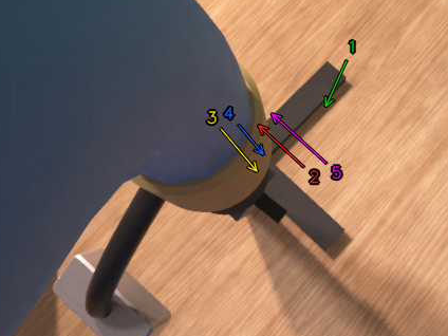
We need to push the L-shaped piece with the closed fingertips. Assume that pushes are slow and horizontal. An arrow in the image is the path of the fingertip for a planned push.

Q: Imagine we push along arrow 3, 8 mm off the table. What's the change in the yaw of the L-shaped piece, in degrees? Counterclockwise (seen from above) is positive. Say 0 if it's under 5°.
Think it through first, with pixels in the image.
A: The push goes from [221, 128] to [256, 171].
In the image, it goes mostly down.
The center of mass is at [291, 153].
The push's line passes left of the center of mass.
Pushing down, left of the center of mass, turns it counterclockwise.
Answer: 18
